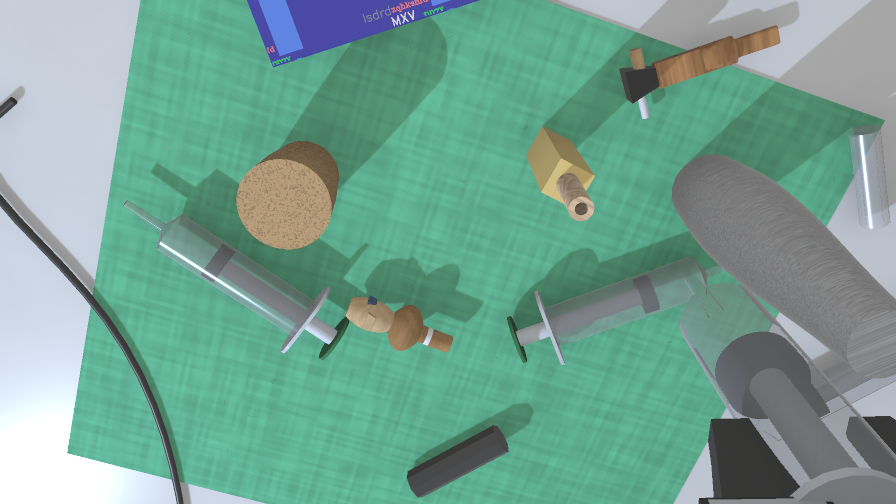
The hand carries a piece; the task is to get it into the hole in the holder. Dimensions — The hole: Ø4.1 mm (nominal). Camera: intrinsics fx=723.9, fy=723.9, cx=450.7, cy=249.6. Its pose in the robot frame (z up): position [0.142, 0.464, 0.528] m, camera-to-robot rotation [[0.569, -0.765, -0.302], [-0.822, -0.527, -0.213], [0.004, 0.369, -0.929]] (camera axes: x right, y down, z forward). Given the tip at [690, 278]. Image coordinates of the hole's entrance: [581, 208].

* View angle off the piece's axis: 31°
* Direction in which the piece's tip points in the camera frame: [-0.01, -0.39, 0.92]
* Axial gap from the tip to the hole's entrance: 48.4 mm
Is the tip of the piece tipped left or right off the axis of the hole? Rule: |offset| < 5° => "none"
none
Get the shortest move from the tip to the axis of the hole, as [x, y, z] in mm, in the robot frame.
[-9.0, 16.6, 0.0]
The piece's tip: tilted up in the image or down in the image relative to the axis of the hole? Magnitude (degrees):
Up, 1°
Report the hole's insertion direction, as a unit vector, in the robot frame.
[0.00, 0.00, -1.00]
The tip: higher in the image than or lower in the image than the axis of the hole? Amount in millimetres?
Lower, 2.0 mm
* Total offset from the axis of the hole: 18.9 mm
